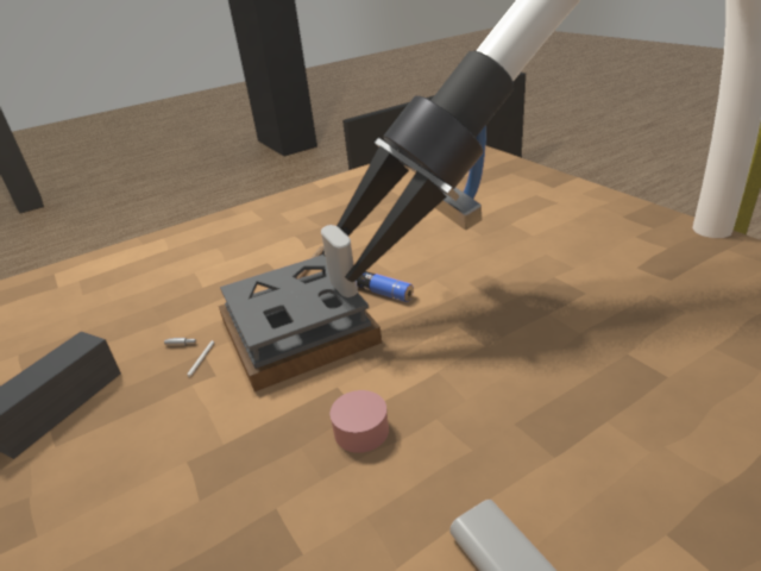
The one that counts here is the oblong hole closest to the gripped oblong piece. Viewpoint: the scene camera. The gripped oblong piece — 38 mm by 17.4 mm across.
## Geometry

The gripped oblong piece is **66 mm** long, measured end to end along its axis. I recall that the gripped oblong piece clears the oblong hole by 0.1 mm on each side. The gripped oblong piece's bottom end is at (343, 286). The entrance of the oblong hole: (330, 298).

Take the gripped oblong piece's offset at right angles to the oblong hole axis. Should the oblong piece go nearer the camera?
Yes
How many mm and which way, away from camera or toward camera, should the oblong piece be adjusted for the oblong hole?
8.9 mm toward the camera.
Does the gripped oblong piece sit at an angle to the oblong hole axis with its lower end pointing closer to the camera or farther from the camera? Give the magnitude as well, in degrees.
farther, 11°
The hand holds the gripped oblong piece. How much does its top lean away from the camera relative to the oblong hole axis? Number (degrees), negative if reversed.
-11
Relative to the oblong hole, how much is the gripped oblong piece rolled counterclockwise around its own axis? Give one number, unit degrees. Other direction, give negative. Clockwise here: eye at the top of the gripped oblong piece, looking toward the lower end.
7
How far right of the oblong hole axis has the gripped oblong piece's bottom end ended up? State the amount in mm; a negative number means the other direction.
15.2
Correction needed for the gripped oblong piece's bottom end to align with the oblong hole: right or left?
left
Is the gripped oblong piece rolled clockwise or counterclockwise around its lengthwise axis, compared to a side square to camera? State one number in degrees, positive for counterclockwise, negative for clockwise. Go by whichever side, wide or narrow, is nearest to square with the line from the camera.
25
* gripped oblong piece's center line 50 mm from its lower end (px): (337, 248)
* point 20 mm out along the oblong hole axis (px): (327, 281)
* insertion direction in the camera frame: [0.09, 0.84, 0.54]
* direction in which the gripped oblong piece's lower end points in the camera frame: [0.07, 0.72, 0.69]
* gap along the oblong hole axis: 6.3 mm
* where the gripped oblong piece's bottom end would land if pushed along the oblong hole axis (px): (344, 291)
